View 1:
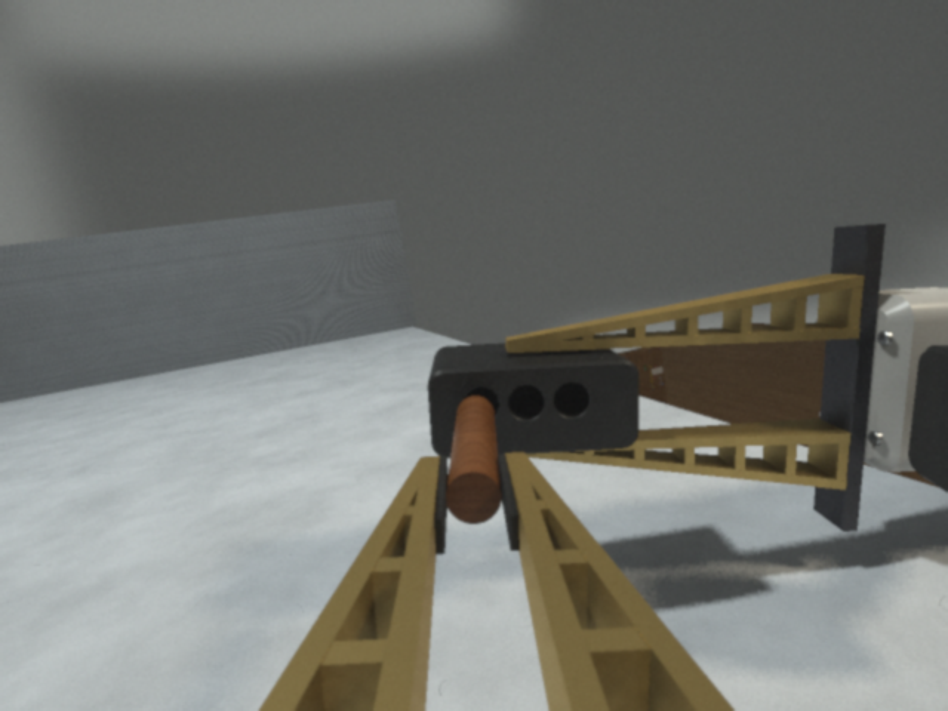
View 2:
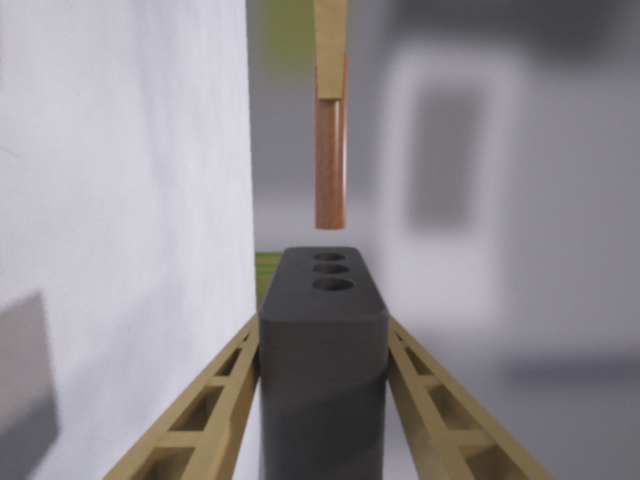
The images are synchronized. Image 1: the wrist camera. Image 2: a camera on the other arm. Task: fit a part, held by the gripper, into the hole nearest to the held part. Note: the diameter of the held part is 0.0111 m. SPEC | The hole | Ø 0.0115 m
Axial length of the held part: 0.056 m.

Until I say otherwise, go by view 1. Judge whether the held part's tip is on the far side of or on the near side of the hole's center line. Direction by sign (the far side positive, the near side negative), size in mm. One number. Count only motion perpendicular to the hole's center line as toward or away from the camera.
-0.4

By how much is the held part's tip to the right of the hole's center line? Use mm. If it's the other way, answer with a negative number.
-2.0

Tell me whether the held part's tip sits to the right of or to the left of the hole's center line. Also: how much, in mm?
Left, 2.0 mm

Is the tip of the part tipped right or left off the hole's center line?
Right

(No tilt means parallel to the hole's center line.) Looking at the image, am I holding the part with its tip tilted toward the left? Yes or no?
No
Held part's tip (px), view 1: [475, 413]
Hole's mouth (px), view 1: [481, 405]
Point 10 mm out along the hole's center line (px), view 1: [482, 414]
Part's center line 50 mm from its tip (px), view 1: [473, 484]
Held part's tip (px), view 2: [330, 227]
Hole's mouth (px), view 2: [329, 256]
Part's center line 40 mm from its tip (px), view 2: [330, 108]
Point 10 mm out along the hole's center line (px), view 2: [329, 228]
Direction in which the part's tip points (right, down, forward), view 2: [0.00, 0.99, 0.17]
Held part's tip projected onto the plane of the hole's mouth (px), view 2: [330, 255]
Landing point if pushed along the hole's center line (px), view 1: [474, 404]

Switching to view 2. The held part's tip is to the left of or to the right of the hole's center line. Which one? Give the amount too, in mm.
Right, 0.2 mm

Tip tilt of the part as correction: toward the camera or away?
As correction, the tip should be tilted 2° away from the camera.

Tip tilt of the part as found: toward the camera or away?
As found, the tip is tilted 2° toward the camera.
